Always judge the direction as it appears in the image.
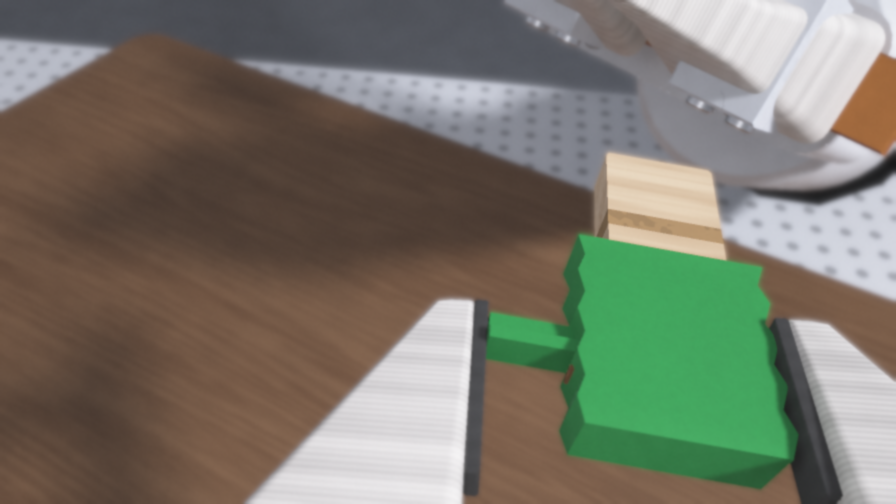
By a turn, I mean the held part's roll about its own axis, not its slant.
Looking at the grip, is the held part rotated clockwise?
yes
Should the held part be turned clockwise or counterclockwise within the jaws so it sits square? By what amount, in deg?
7° counterclockwise
